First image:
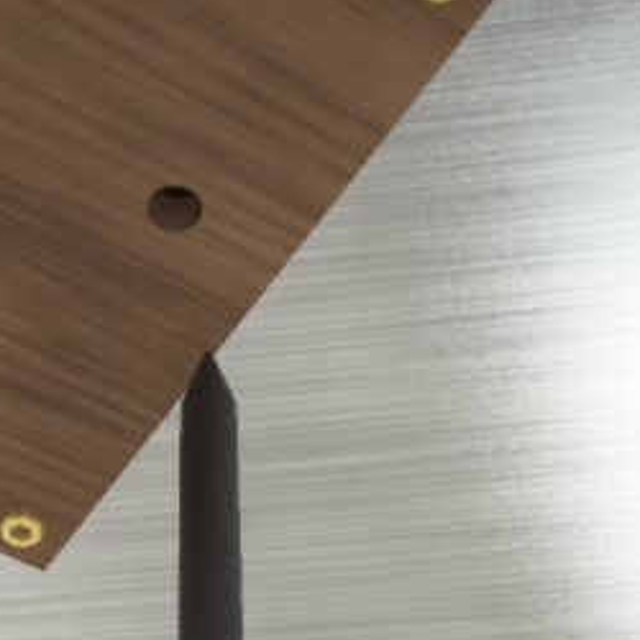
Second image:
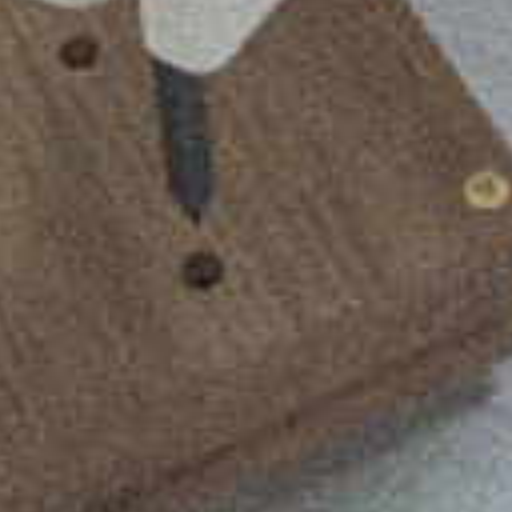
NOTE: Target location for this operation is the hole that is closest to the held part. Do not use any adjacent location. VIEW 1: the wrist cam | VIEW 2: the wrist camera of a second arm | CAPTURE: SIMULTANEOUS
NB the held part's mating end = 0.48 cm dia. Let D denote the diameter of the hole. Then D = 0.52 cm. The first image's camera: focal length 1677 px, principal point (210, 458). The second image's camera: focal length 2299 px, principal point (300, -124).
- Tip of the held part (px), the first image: (208, 353)
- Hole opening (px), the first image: (174, 209)
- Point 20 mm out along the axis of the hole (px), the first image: (163, 345)
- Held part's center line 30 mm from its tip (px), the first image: (210, 612)
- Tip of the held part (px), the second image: (196, 222)
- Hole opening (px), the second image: (201, 270)
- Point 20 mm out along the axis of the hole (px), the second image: (183, 165)
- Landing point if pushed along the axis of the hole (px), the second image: (211, 308)
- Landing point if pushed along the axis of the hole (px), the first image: (213, 240)
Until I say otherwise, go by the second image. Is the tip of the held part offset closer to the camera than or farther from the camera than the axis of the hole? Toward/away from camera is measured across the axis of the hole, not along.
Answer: Closer
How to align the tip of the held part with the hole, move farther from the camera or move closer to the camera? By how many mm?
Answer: Farther, 5 mm
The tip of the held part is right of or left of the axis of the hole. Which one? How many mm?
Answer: 0 mm
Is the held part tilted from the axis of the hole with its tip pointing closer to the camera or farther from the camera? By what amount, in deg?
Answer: Farther, 1.4 degrees
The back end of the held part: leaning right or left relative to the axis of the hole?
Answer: Right
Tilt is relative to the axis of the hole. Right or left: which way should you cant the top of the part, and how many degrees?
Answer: Left, 1.5 degrees
